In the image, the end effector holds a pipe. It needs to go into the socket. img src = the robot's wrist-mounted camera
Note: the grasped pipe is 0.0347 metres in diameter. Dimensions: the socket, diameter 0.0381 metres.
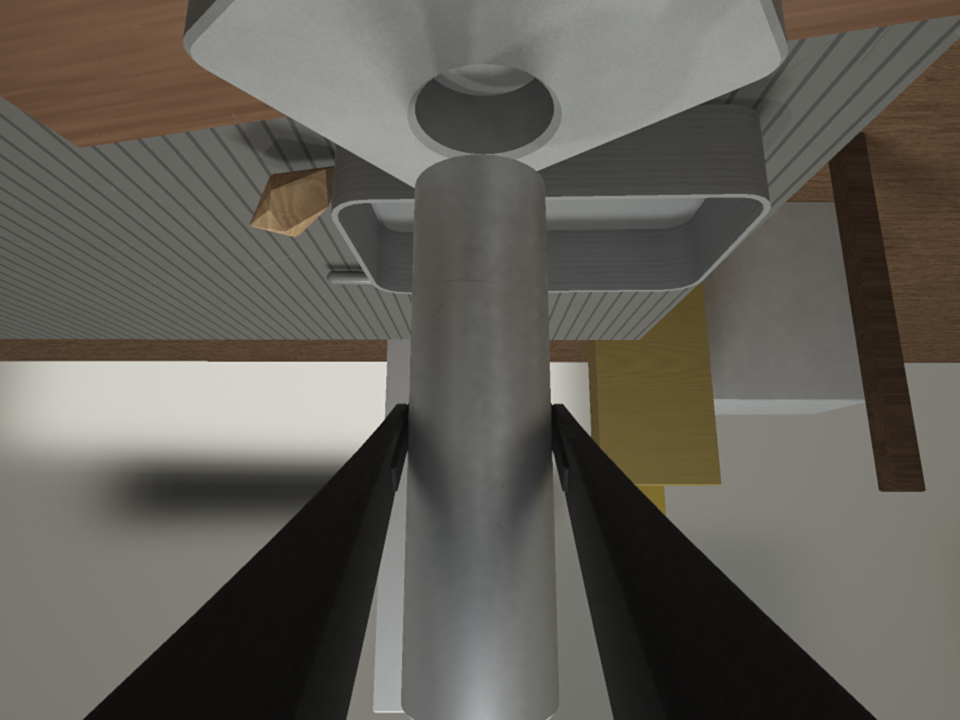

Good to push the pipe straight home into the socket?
Yes. It's lined up and straight, so slide it straight in.
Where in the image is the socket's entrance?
[484, 120]
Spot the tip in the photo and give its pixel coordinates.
[480, 191]
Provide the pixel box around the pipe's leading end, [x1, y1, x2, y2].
[415, 154, 544, 220]
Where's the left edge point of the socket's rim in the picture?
[415, 120]
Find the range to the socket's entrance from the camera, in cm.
16.9 cm
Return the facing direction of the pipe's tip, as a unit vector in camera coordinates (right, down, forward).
[0.00, -0.98, 0.22]
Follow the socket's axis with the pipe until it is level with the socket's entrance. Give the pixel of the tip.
[480, 122]
